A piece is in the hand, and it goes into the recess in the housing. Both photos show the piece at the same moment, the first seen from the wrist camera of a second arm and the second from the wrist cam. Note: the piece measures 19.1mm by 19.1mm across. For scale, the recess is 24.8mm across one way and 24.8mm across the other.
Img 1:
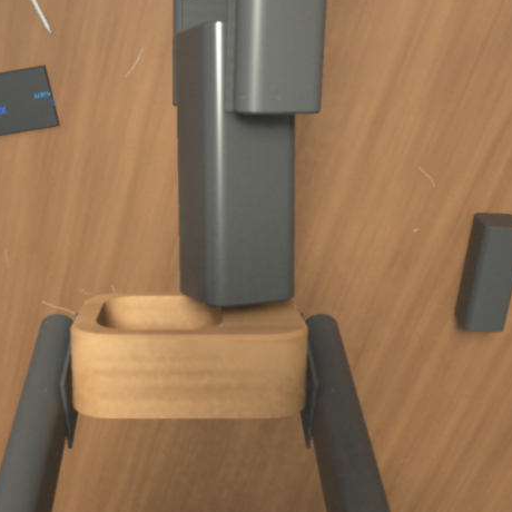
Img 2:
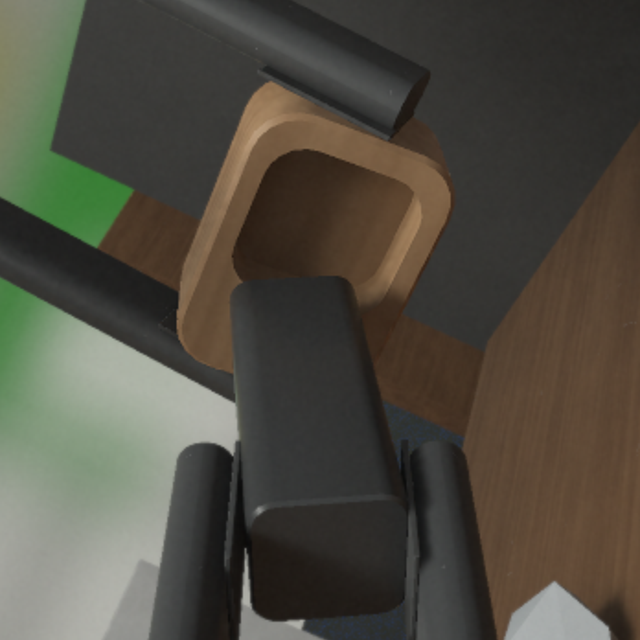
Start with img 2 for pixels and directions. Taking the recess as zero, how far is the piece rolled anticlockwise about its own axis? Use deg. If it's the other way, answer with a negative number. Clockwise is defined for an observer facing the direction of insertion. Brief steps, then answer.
Across its leading end, its midline runs from (234, 333) to (351, 326)
Matched to the recess, that would run from (237, 313) to (346, 346)
So it's rolled about 23° anticlockwise
Answer: 23

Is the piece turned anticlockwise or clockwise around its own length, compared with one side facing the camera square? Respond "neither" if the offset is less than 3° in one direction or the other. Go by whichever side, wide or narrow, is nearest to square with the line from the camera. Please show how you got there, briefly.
Across its leading end, its midline runs from (234, 333) to (351, 326)
Square to the camera, that would run from (234, 339) to (351, 321)
So it's rolled about 7° clockwise
Answer: clockwise

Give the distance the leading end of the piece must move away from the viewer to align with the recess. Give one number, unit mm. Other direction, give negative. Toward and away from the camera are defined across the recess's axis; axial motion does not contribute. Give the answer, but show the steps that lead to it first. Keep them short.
Img 2: leading end at (293, 330), recess at (326, 237)
Img 1: leading end at (235, 295), recess at (160, 311)
Let g be the gap along the axis, d the offset away from img 2's camera, and s the offset to the right in img 2
s ≈ -6.3 mm
In img 2 it looks 13.6 mm out along the axis: 0.46 g + 0.89 d + 0.03 s = 13.6
In img 1 it looks 3.0 mm out along the axis: 0.96 g + 0.11 d + 0.25 s = 3.0
Solving: g = 3.2 mm, d = 13.9 mm
Answer: -13.9

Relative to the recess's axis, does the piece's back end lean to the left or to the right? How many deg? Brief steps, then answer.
Leading end at (293, 330)
50 mm back along its center line: (327, 550)
If it were straight, that would be at (306, 549)
The difference has a component of 21.1 px to the right
At about 8.37 px/mm, that's 21.1 / 8.37 = 2.5 mm
Its back end leans asin(2.5 / 50) = 3° that way, so its leading end points to the left
Answer: 3° right

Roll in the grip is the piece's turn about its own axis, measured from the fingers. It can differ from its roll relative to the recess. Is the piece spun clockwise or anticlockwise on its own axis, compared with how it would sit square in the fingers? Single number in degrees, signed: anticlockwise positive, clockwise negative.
0
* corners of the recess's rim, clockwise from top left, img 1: (106, 296), (219, 296), (224, 329), (91, 329)
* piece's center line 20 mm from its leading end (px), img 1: (235, 197)
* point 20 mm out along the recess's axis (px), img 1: (160, 213)
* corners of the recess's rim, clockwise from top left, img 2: (279, 136), (436, 193), (368, 328), (220, 279)
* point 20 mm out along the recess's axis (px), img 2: (334, 304)
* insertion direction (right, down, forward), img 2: [-0.05, -0.54, 0.84]
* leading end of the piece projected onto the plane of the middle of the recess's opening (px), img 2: (292, 319)
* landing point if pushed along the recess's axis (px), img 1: (235, 310)

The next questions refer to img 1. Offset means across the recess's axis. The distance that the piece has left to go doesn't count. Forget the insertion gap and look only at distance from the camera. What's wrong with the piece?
Too far from the camera.

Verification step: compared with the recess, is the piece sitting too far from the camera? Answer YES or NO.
YES

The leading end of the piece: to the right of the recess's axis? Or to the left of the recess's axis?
right
